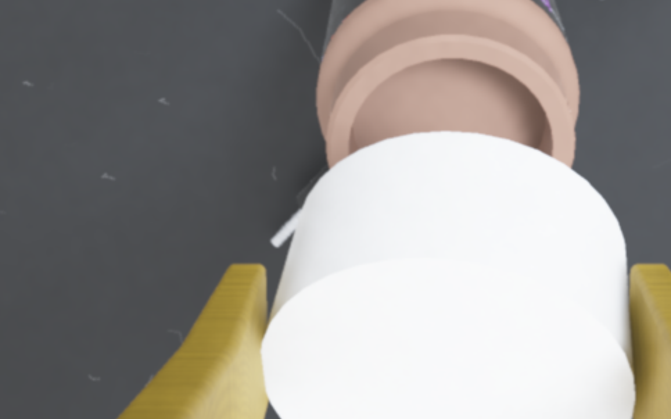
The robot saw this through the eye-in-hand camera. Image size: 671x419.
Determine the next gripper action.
Tilt the held lid's rear end 7° right and 10° to the near side, pivoting on its leading end. Then push it straight on.

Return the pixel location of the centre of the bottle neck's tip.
(450, 150)

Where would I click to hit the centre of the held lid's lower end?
(458, 257)

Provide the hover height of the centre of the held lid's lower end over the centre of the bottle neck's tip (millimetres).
35

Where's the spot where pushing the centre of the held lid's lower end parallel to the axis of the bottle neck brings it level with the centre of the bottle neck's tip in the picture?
(452, 149)
